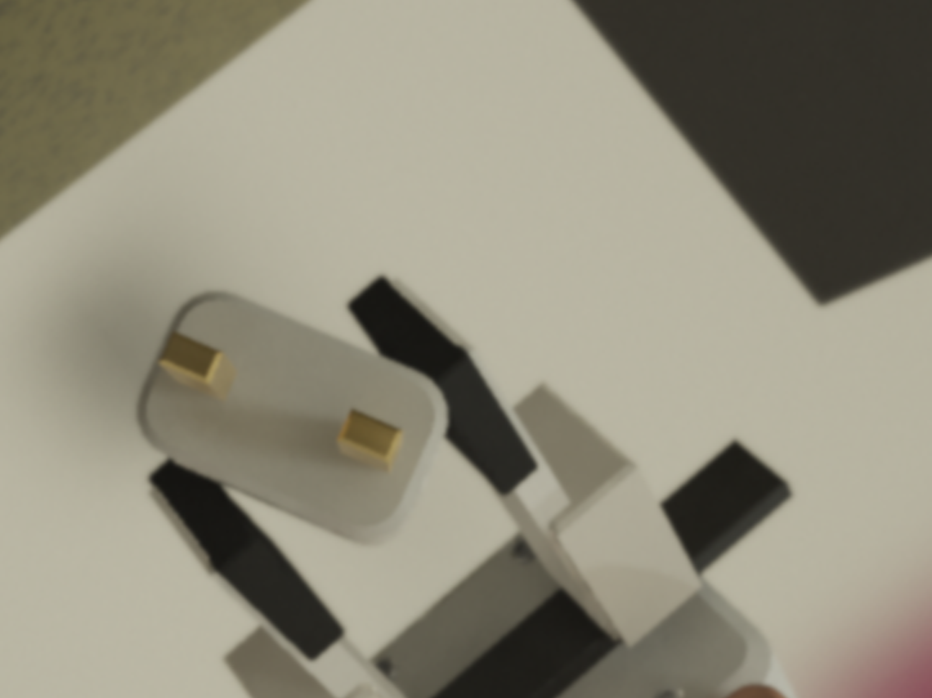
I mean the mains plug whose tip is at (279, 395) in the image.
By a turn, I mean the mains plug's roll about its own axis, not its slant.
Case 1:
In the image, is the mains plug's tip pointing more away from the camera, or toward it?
Toward
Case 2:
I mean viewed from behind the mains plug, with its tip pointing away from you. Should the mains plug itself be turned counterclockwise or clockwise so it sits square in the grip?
Counterclockwise
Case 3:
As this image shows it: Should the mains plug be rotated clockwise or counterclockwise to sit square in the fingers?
Clockwise
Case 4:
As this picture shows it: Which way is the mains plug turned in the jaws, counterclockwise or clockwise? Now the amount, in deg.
Counterclockwise, 25°
